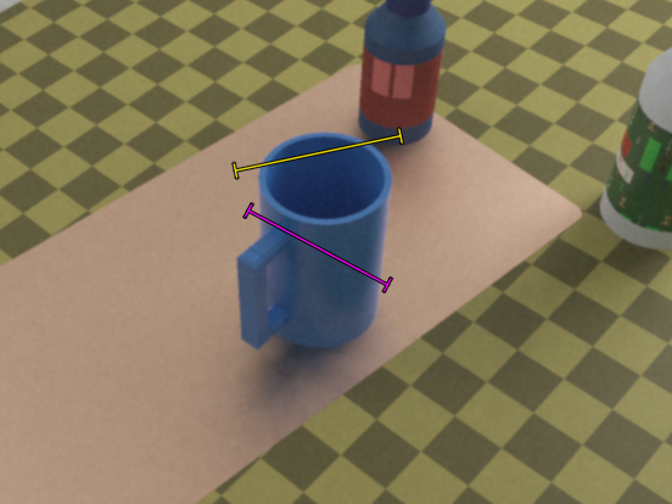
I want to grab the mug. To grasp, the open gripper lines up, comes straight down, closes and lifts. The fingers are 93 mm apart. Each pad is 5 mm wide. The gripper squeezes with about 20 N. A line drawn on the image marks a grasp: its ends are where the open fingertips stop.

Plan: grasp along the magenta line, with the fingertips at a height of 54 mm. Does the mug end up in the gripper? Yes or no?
Yes
